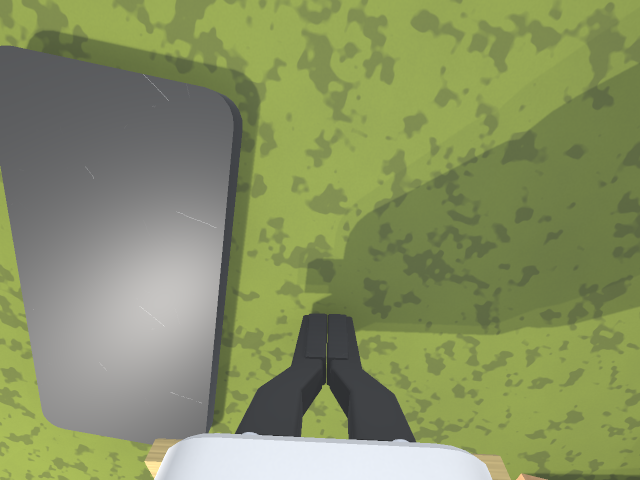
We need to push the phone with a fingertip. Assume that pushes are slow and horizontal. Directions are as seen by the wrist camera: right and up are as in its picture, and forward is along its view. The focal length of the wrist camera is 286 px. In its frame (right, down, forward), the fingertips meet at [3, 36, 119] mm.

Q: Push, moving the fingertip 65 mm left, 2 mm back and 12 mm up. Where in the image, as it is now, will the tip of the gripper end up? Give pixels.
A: [167, 298]

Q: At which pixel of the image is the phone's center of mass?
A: [127, 291]

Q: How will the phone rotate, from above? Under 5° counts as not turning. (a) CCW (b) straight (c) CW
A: b
